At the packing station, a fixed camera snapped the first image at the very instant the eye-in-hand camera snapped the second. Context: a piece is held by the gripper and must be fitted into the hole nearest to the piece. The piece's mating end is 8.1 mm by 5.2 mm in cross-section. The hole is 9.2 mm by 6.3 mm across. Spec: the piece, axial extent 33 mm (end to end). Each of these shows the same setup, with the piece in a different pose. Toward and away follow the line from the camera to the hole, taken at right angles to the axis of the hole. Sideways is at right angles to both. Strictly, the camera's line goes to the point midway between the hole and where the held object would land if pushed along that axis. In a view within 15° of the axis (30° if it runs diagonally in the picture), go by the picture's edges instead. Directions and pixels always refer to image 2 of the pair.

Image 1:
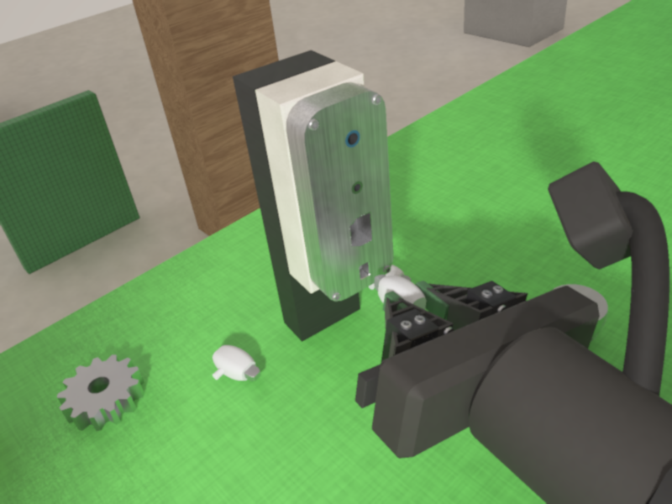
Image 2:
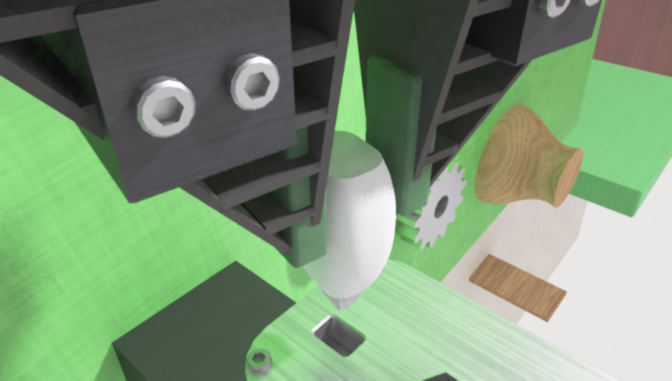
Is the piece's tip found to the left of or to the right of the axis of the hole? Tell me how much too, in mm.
0.0 mm

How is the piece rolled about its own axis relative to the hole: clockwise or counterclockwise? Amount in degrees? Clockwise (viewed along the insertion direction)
12.3 degrees clockwise

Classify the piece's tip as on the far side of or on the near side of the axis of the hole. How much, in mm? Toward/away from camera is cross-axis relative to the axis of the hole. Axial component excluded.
0.2 mm to the near side

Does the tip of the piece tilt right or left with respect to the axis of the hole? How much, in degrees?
1.3 degrees left

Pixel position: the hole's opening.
(338, 335)

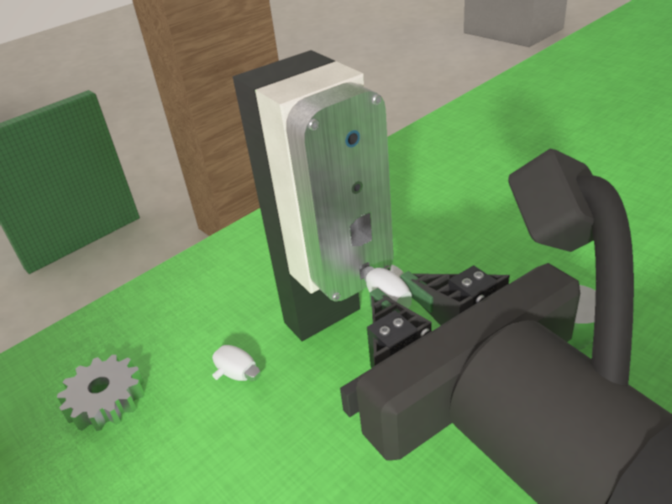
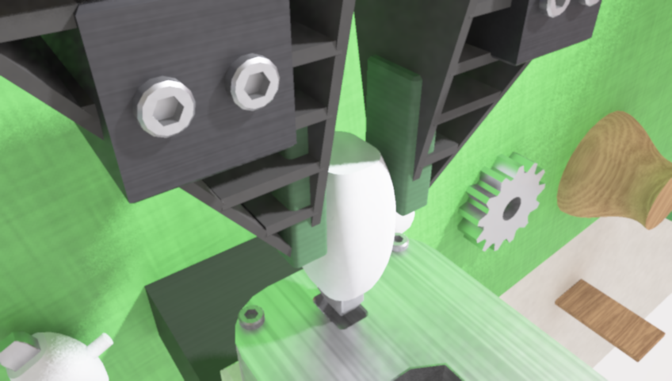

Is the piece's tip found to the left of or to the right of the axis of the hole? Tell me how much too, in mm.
0.0 mm

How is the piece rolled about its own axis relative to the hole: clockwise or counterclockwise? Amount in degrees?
0.0 degrees

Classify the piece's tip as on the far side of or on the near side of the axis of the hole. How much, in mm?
0.0 mm

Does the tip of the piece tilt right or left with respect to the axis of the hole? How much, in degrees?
0.0 degrees

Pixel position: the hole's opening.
(340, 306)

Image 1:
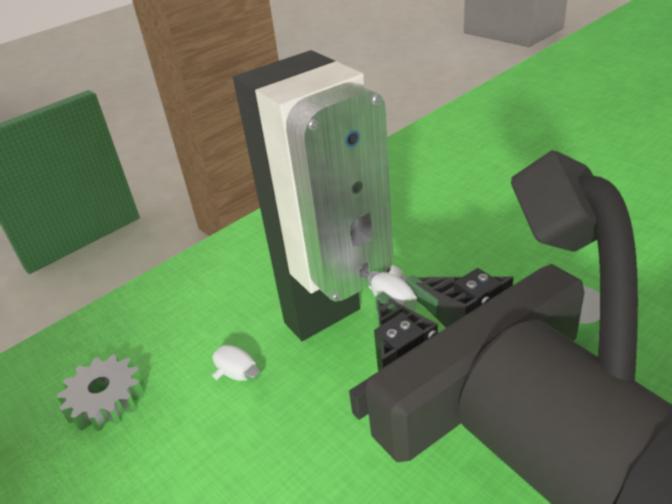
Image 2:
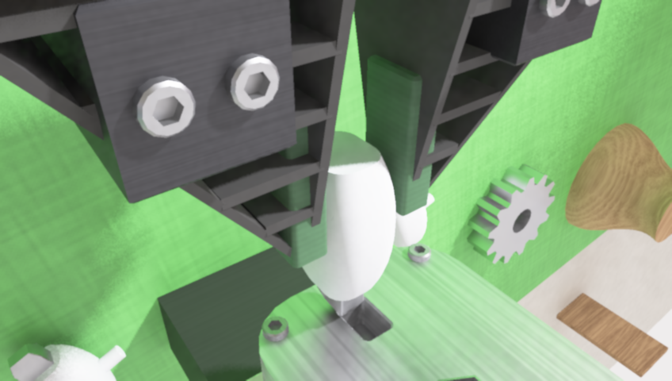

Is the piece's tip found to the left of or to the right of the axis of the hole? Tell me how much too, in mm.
4.6 mm left

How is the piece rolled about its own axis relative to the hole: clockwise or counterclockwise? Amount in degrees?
0.0 degrees

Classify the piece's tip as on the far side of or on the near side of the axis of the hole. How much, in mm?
1.9 mm to the far side

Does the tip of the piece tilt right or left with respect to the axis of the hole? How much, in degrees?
0.0 degrees

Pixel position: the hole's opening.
(364, 317)

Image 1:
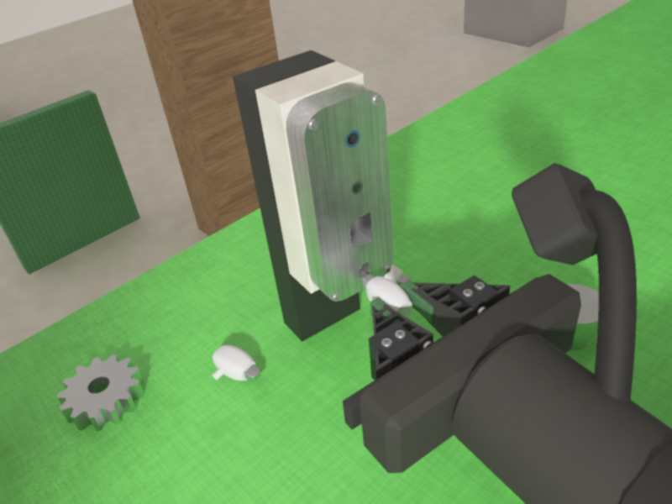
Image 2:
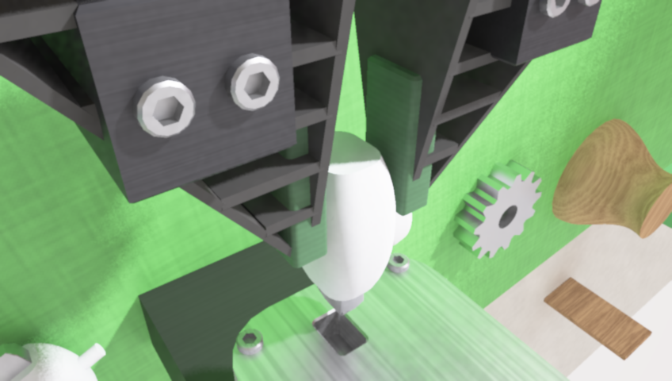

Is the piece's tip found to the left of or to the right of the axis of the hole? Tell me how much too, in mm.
0.1 mm left

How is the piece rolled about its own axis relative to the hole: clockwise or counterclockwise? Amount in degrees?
0.1 degrees clockwise

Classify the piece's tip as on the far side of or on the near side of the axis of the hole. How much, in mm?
3.8 mm to the far side

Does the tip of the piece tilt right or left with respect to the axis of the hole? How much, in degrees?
1.3 degrees right

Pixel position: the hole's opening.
(339, 330)

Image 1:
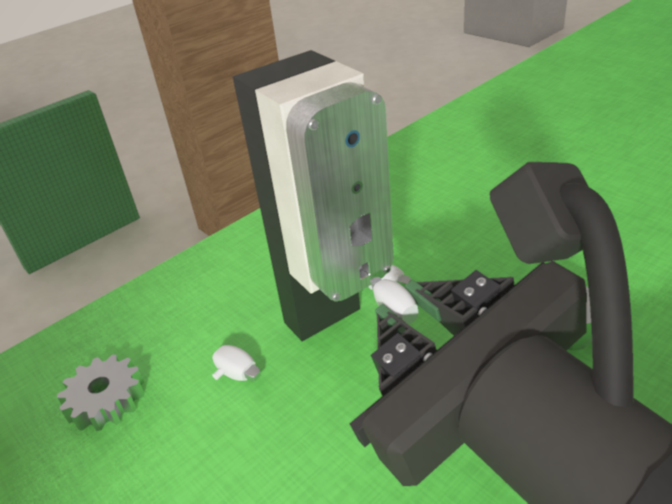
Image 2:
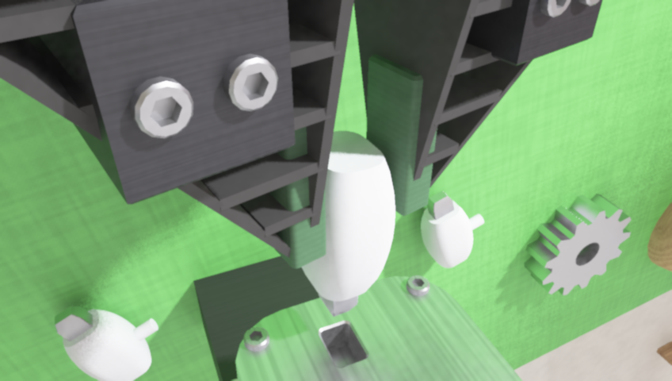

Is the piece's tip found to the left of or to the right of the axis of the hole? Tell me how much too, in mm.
1.6 mm left

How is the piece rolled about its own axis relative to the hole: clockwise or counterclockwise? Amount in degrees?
5.3 degrees counterclockwise

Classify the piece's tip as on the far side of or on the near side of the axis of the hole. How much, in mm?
3.1 mm to the far side

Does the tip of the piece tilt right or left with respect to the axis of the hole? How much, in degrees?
2.9 degrees left

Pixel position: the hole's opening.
(343, 343)

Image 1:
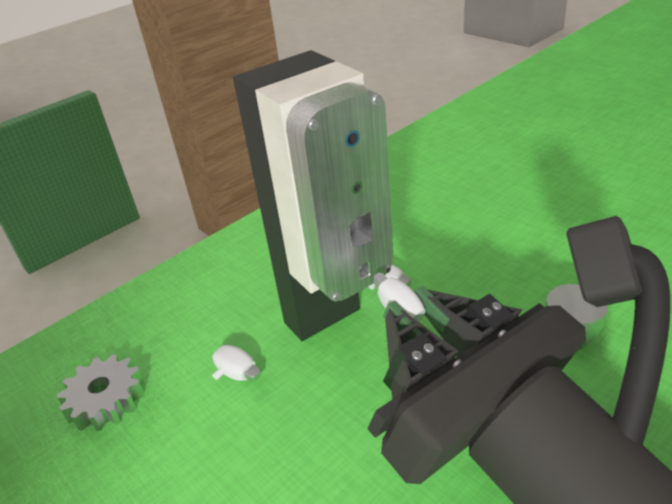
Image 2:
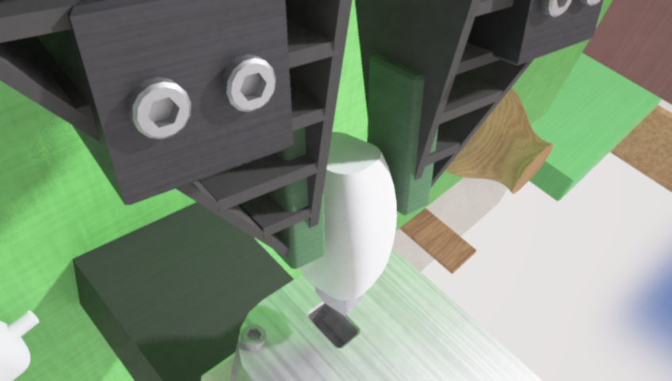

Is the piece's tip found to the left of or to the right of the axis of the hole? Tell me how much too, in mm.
0.5 mm left

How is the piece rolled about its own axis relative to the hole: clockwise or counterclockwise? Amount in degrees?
2.8 degrees counterclockwise

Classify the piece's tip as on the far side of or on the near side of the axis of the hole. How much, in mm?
1.4 mm to the near side

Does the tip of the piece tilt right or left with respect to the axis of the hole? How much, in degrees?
15.9 degrees right

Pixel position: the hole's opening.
(333, 322)
